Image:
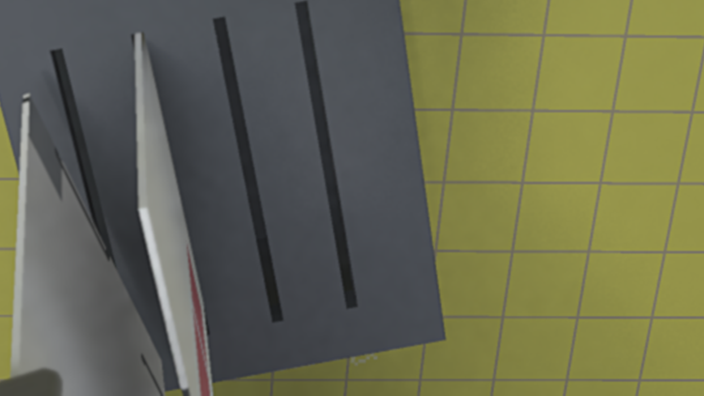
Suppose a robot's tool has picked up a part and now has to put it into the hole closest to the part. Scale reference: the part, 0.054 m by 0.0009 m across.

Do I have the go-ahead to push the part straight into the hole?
No. Swing the part's rear end 3 degrees left and 6 degrees closer to the camera, pivoting on its tip. Roll it 9 degrees clockwise, as seen from its rear end. Then push it straight in.
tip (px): [96, 235]
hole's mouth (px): [95, 206]
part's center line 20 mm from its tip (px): [101, 324]
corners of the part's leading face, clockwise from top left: [27, 102], [33, 100], [158, 353], [152, 355]
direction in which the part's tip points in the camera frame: [-0.08, -0.45, 0.89]
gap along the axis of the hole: 8.7 mm
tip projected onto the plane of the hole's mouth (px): [97, 207]
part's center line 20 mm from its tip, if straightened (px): [93, 312]
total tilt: 7 degrees
